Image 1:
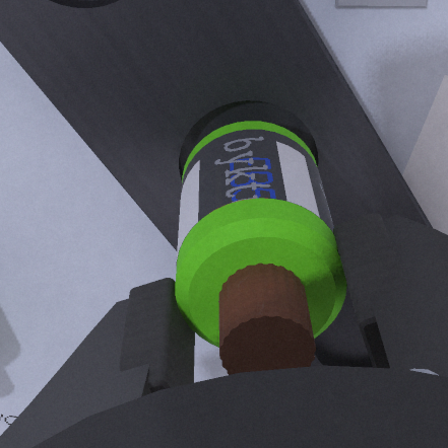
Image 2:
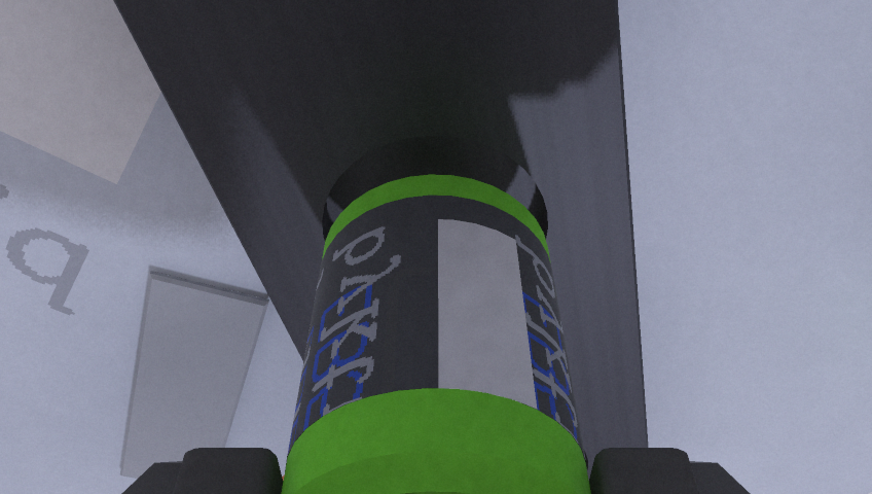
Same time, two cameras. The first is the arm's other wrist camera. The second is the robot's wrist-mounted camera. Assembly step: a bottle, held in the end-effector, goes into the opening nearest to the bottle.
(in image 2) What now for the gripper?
It's lined up and straight, so push it straight in.

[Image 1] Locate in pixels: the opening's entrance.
[248, 165]

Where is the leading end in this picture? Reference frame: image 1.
[250, 178]

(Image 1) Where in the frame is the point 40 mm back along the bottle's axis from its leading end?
[263, 307]

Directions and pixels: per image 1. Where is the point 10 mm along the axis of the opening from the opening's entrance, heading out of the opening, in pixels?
[251, 190]

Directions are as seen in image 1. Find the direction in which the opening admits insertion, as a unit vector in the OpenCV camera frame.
[-0.05, -0.52, 0.86]

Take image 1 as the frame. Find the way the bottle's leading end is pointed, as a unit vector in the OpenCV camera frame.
[-0.05, -0.51, 0.86]

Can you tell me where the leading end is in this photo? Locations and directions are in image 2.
[435, 255]

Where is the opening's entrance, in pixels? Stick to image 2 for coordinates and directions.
[435, 232]

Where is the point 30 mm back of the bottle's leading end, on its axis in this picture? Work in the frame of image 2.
[435, 479]

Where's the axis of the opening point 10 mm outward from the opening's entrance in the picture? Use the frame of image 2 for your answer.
[435, 287]

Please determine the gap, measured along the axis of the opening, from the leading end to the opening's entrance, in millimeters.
4.8 mm

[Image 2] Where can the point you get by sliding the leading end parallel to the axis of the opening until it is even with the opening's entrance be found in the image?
[435, 229]

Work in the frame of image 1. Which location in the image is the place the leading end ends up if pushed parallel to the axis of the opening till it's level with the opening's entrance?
[249, 166]
